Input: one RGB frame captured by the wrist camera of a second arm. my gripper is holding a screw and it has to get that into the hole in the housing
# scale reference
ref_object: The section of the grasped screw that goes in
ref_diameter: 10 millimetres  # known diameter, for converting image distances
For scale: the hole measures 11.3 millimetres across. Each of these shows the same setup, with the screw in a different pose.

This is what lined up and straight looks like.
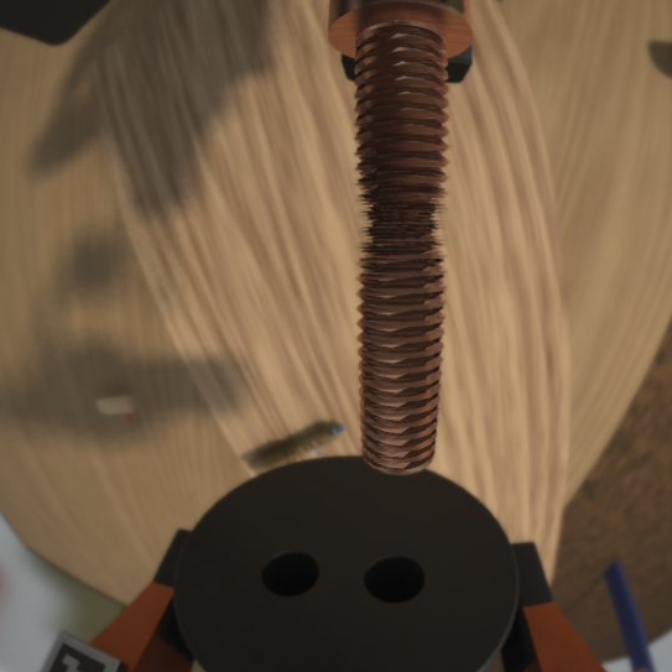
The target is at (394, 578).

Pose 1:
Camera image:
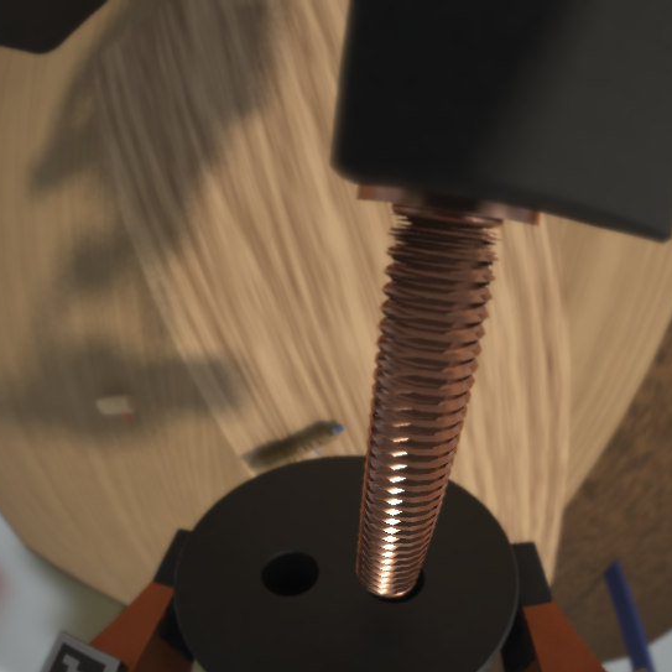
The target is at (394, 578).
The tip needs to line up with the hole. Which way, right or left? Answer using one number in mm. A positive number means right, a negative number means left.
+1.2
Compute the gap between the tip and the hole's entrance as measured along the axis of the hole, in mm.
8.8

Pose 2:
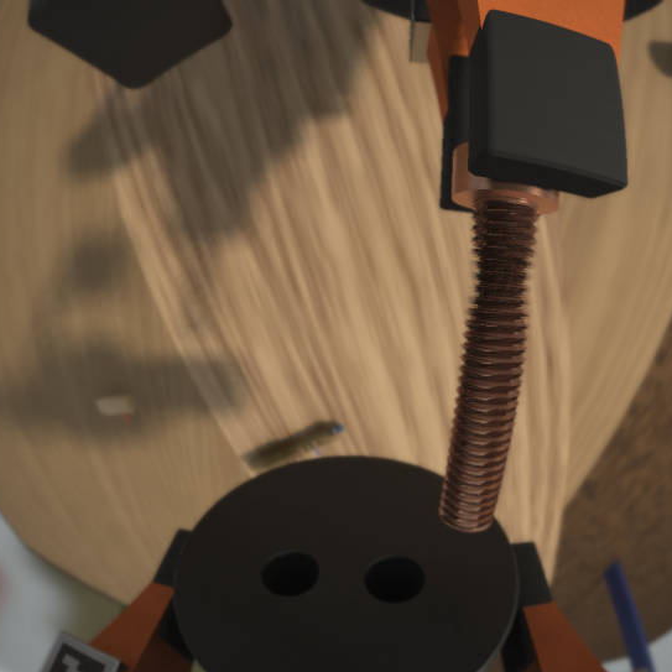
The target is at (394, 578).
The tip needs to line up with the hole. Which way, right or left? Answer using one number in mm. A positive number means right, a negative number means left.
-11.2
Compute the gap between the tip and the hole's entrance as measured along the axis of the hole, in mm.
11.5

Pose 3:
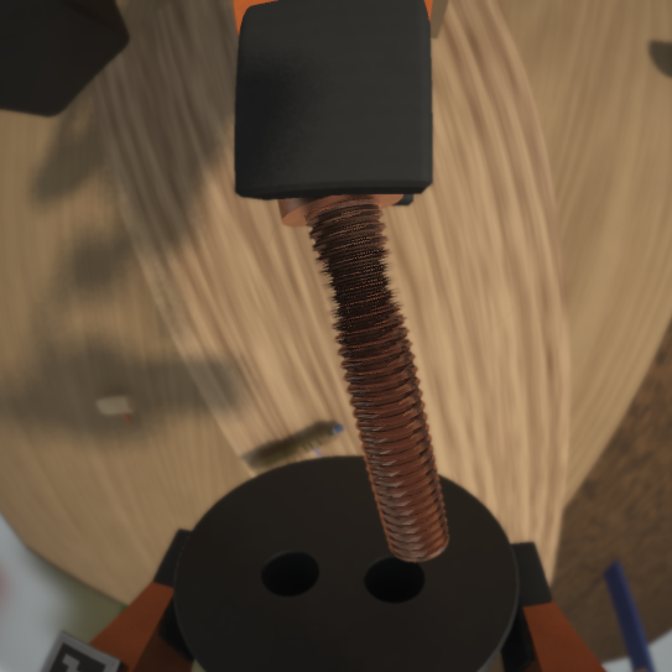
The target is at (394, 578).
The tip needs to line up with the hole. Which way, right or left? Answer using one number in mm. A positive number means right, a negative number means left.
-3.9
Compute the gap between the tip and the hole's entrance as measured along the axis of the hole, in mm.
10.9

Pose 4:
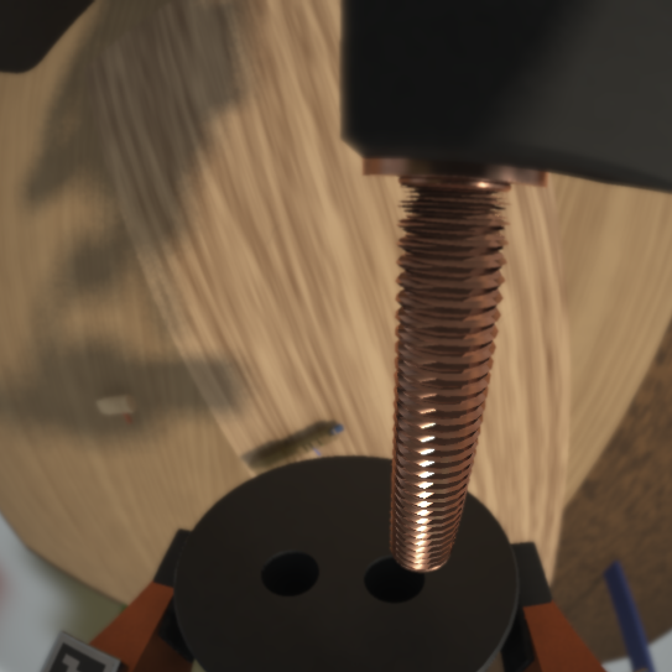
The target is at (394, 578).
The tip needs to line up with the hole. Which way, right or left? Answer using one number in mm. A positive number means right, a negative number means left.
-4.1
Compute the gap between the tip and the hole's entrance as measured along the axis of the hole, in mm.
11.6

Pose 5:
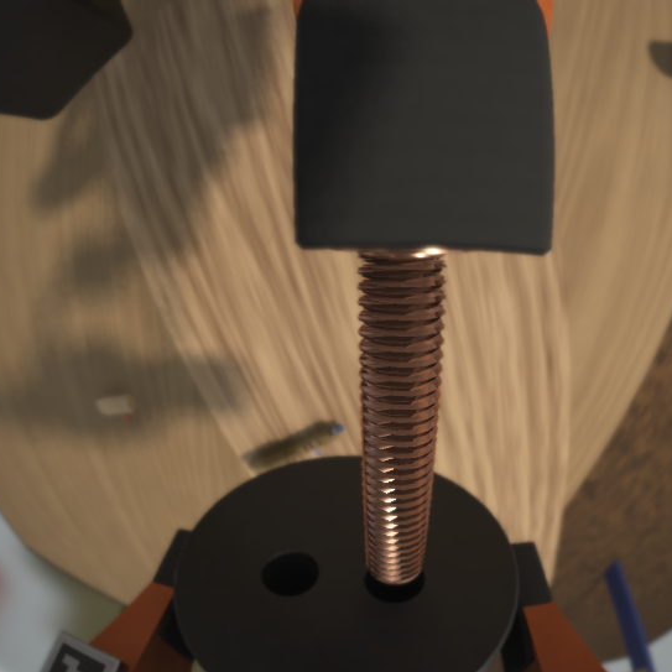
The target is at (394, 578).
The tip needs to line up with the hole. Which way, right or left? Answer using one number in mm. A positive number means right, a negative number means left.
0.0
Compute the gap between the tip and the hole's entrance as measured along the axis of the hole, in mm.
4.6

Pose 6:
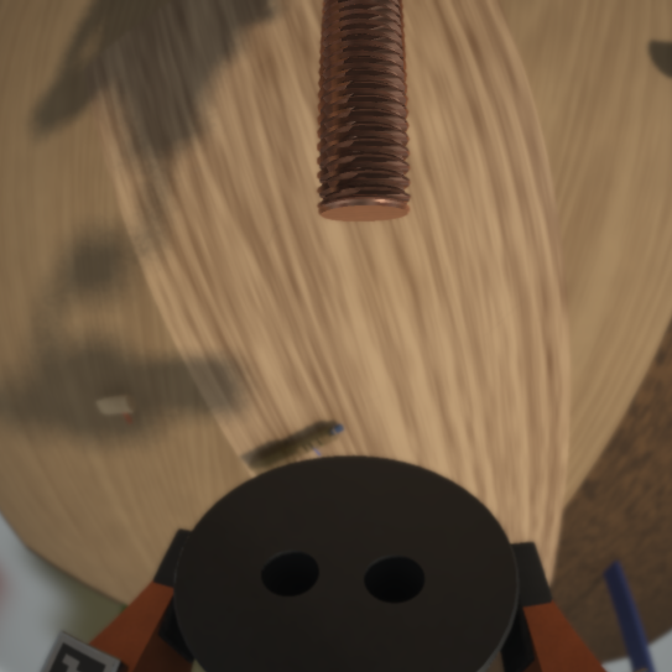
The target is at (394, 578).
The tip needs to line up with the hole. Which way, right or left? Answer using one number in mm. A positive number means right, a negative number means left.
+3.9
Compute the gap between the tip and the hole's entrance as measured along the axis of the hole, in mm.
58.9

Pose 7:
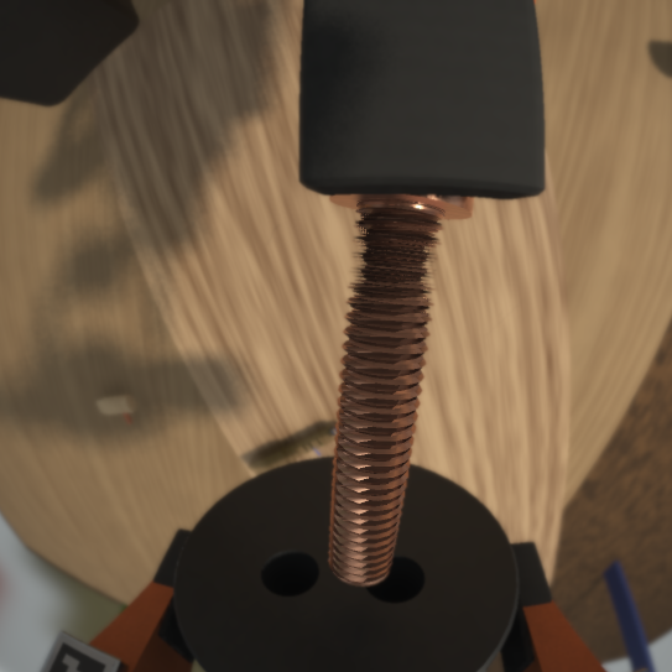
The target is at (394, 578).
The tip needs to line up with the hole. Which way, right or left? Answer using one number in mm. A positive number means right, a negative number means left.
+5.8
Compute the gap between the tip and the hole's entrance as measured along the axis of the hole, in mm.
9.6
